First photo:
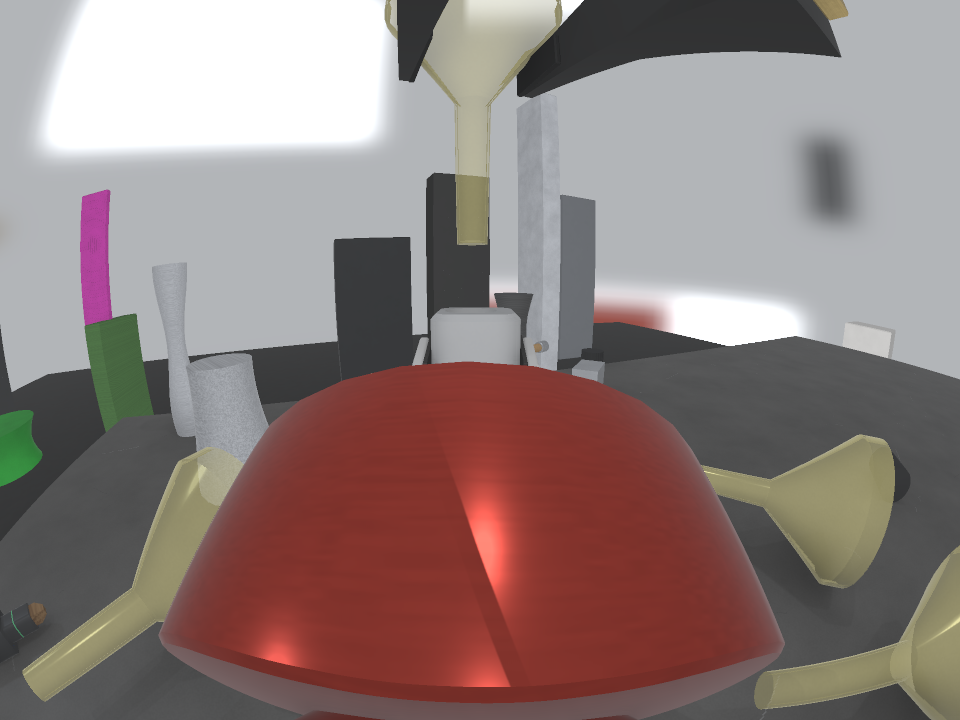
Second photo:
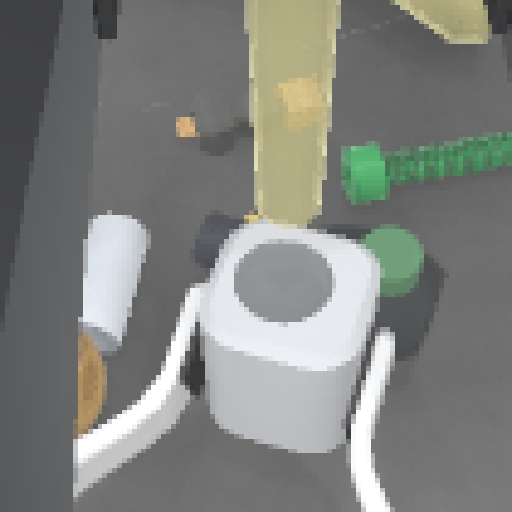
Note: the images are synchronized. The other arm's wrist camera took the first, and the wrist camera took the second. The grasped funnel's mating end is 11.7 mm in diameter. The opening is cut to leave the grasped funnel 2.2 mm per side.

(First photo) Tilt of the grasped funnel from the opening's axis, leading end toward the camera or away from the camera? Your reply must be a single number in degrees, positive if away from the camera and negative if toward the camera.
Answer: 0
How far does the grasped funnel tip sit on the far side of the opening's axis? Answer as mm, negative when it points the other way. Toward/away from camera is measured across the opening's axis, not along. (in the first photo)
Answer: 0.5
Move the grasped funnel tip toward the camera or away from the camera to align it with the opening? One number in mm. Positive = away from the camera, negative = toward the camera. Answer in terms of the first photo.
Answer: -0.5
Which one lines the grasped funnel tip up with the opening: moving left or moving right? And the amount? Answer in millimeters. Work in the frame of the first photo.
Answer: 0.5 mm left
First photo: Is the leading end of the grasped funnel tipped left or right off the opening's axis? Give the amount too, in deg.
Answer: 0 deg
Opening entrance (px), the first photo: x=470, y=310
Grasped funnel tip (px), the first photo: x=472, y=244
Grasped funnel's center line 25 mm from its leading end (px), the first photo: x=472, y=166
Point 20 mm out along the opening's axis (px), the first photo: x=470, y=246
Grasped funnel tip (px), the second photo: x=288, y=203
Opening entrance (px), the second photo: x=283, y=280
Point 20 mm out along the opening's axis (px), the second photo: x=284, y=208
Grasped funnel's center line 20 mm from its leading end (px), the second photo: x=290, y=115
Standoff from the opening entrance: 20.6 mm
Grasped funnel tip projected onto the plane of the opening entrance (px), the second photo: x=287, y=278
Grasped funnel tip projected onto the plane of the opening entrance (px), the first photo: x=472, y=310
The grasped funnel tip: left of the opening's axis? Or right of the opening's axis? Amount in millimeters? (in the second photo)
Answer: 0.6 mm right
